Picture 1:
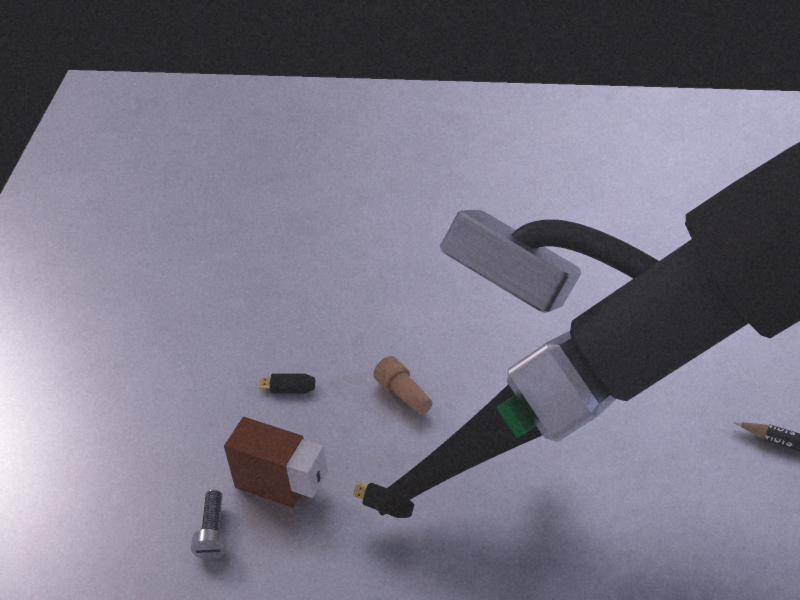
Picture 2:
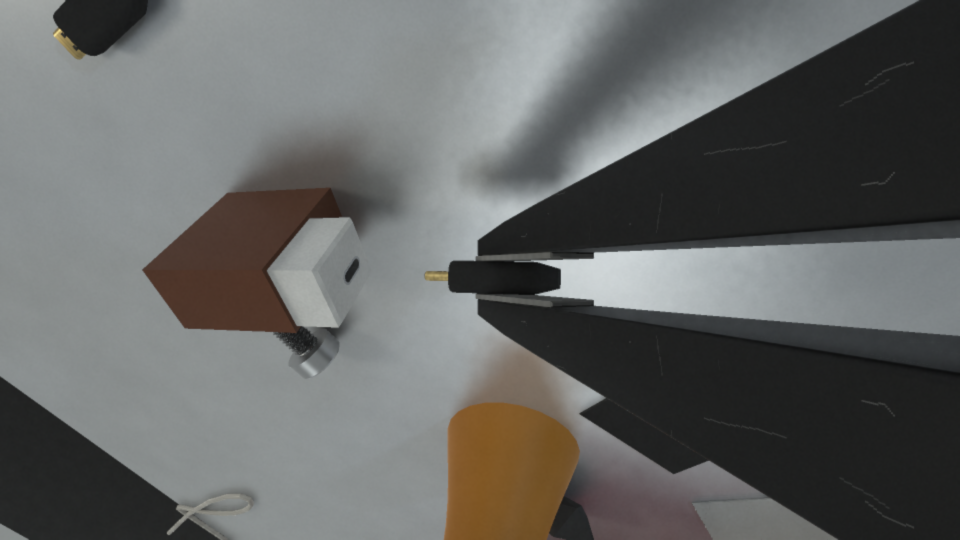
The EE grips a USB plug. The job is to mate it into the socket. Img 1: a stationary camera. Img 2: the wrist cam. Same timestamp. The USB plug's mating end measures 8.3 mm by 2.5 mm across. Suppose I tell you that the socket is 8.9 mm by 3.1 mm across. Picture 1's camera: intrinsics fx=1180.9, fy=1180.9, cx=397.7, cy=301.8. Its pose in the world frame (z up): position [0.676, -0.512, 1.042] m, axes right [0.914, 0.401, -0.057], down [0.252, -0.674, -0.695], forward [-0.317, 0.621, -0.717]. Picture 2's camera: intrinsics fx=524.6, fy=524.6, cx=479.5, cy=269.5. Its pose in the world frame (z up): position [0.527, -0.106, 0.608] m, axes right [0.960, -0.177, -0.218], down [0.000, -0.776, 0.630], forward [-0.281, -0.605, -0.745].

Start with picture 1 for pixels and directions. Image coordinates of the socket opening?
(318, 476)
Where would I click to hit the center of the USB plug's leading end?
(355, 488)
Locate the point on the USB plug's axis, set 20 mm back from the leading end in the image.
(388, 501)
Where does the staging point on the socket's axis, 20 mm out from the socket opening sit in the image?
(350, 487)
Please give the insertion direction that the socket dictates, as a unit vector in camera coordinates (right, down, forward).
[-0.91, -0.25, 0.32]
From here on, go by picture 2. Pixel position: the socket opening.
(352, 270)
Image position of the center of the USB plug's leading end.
(429, 275)
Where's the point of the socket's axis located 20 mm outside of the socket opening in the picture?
(418, 270)
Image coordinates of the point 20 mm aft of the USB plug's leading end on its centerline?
(503, 277)
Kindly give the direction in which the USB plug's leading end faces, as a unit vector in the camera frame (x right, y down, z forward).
[-0.97, -0.02, 0.24]
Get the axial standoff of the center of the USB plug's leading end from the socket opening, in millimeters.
23.2
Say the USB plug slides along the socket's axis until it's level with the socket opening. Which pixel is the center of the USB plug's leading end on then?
(351, 275)
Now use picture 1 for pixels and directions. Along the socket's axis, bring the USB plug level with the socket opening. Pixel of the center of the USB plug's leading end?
(317, 476)
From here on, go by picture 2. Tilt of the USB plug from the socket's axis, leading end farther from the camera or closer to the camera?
Closer
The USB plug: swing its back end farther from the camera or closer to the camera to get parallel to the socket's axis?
Closer
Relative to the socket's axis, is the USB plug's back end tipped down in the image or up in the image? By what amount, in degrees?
1° down
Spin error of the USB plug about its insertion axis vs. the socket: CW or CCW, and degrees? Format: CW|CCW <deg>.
CW 39
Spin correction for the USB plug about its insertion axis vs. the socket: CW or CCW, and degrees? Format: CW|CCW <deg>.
CCW 39
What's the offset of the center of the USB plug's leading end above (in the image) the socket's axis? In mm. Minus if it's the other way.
-1.4
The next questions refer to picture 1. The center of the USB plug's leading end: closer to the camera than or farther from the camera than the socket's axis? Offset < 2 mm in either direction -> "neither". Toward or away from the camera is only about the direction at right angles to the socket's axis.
neither
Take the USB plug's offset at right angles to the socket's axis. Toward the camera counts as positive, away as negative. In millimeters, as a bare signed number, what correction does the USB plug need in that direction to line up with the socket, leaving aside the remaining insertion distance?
-1.5
